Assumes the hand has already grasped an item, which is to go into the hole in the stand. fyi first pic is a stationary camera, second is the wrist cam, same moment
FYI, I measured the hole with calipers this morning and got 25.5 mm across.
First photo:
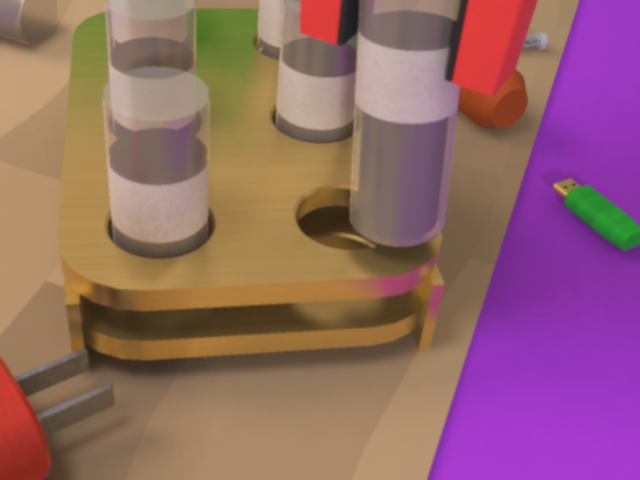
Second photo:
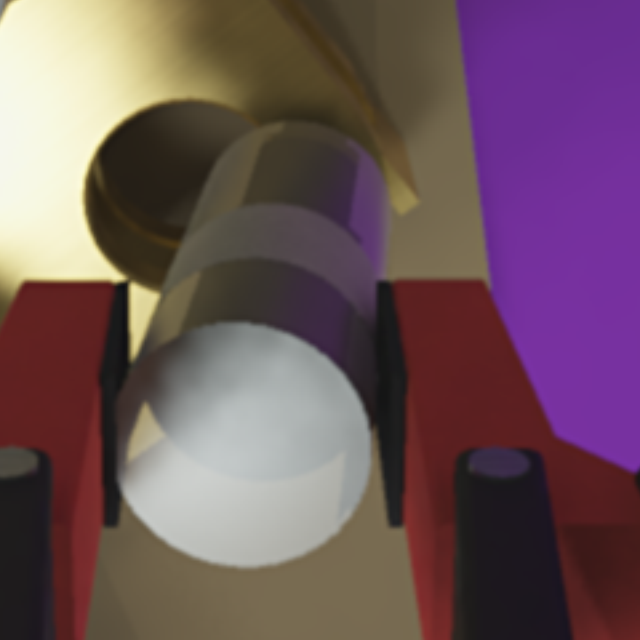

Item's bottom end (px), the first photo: [396, 222]
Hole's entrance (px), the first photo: [345, 216]
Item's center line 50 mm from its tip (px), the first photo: [412, 29]
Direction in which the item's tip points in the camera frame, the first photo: [-0.02, 0.82, 0.57]
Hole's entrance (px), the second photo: [188, 199]
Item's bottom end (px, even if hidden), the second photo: [297, 209]
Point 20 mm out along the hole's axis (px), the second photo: [182, 261]
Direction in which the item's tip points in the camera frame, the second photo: [0.10, -0.23, 0.97]
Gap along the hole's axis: 3.9 mm
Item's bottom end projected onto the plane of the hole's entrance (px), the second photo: [296, 198]
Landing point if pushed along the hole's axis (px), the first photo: [394, 234]
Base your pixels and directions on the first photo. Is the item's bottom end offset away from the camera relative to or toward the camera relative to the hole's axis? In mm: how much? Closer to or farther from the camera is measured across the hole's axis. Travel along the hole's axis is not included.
Toward, 4.5 mm
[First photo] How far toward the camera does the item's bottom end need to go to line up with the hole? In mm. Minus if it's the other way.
-4.5
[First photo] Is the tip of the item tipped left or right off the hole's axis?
Right
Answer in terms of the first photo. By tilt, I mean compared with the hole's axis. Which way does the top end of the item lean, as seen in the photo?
Left
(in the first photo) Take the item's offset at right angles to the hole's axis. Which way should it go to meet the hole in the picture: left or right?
Left
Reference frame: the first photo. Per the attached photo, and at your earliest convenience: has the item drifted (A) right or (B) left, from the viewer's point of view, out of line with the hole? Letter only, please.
A
